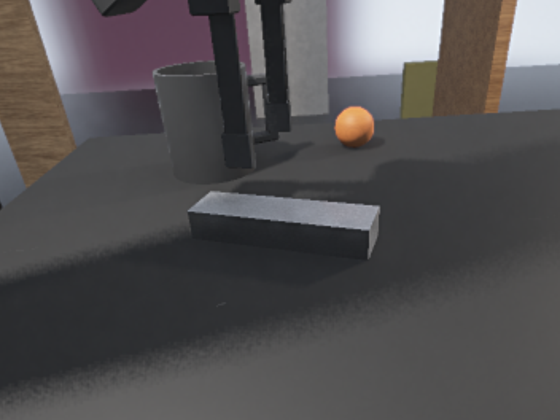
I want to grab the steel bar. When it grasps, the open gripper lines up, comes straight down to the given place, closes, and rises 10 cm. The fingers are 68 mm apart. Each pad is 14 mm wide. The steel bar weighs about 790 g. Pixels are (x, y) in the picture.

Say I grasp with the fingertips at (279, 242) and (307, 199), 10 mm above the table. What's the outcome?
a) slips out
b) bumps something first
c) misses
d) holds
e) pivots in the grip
d
